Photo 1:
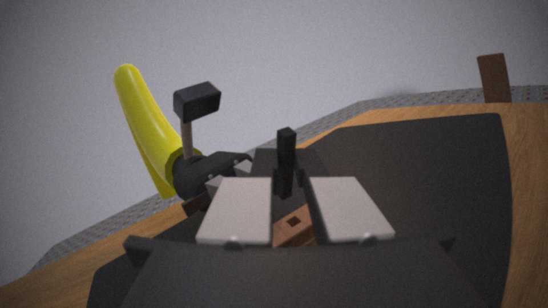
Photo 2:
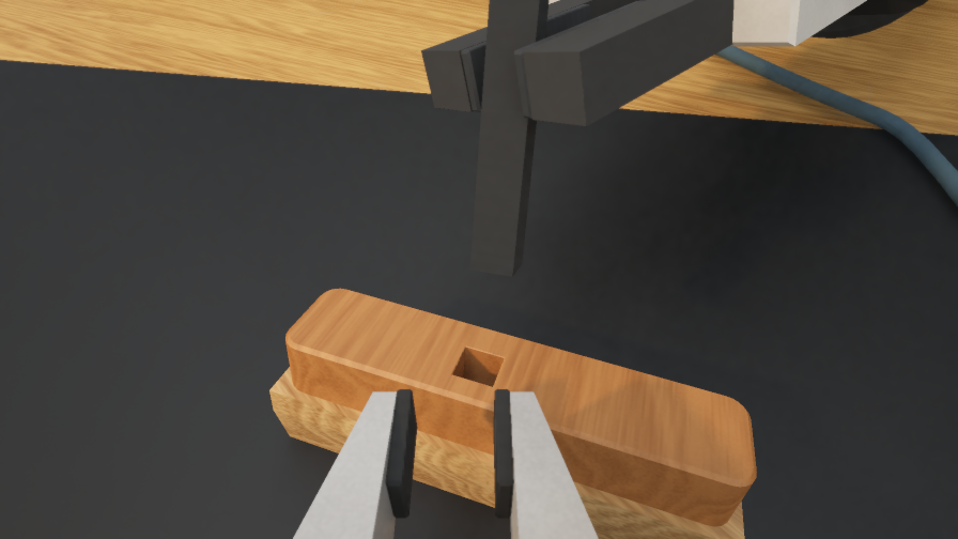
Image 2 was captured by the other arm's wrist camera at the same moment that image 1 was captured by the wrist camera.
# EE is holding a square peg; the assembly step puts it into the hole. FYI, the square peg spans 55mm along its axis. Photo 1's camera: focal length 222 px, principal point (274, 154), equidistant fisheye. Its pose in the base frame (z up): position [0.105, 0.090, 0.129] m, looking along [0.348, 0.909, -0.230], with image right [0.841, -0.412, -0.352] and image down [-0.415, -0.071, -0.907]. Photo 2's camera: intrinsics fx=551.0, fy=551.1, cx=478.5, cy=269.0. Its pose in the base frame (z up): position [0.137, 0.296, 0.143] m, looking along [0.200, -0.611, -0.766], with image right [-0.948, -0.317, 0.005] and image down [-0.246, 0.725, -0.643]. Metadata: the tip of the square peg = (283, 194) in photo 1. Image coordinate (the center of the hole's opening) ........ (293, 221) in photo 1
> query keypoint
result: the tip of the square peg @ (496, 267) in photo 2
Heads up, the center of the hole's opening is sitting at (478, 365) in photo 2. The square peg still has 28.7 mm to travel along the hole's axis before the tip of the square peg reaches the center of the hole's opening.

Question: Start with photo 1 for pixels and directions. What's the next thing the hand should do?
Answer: Tilt the square peg's back end 12° left and 13° away from the camera, pivoting on its leading end. Shift the square peg 2 mm right and 1 mm toward the camera. Then guide it straight in.
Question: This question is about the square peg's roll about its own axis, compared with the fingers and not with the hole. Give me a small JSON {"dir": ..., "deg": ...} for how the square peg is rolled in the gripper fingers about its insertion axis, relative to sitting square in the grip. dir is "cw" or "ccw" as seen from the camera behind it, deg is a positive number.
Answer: {"dir": "ccw", "deg": 31}
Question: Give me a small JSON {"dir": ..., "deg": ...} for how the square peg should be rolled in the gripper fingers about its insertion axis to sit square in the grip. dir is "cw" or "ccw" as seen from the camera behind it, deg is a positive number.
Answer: {"dir": "cw", "deg": 31}
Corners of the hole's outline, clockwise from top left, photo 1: (285, 221), (295, 215), (301, 221), (292, 227)
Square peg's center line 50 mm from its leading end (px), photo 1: (286, 138)
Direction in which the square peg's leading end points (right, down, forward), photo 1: [0.00, 0.78, 0.63]
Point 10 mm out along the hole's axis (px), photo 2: (482, 332)
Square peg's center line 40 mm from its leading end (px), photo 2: (516, 42)
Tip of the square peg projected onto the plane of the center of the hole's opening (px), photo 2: (483, 371)
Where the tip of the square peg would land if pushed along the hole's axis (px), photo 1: (291, 221)
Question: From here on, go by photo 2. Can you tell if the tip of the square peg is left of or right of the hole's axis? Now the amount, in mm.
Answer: Right, 1 mm
